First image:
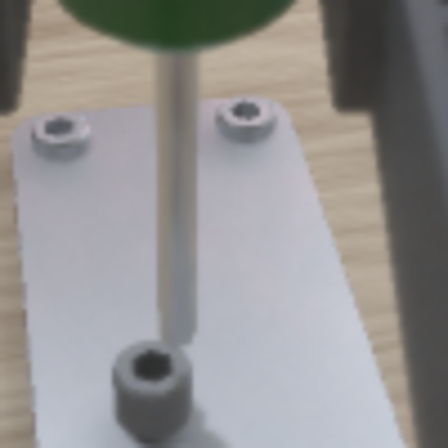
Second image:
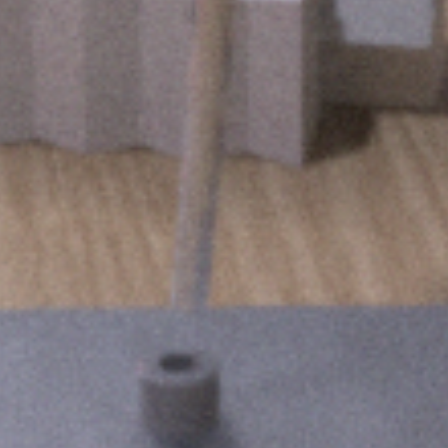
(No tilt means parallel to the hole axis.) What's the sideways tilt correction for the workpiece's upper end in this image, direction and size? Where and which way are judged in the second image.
Left, 5.0°

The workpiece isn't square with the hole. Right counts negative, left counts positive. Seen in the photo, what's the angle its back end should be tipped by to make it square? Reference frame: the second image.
5.0°

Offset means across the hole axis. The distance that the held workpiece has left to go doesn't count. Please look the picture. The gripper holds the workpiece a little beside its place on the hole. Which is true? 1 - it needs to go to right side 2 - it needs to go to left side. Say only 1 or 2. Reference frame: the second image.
2

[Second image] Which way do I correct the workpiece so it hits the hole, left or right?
left

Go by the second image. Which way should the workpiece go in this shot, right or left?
It should go left.

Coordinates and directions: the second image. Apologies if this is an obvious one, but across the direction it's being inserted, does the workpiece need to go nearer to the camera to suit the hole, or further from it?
nearer

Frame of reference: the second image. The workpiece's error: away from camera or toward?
Away from the camera.
